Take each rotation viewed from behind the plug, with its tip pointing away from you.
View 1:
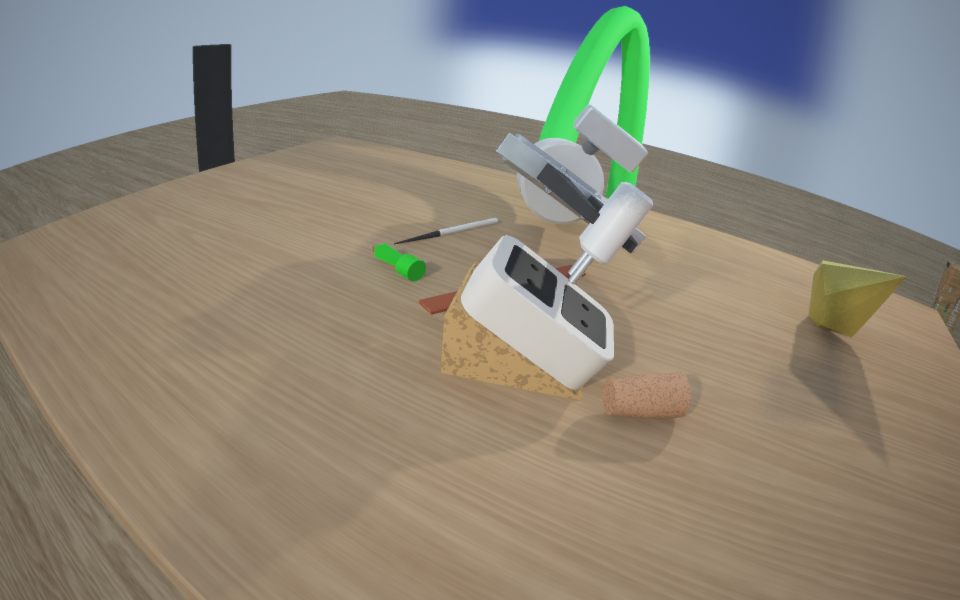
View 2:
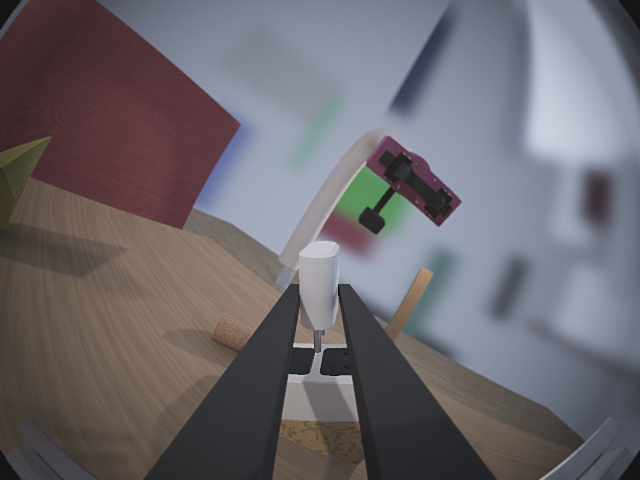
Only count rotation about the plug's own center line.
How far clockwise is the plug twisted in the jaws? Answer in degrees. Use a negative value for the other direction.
10
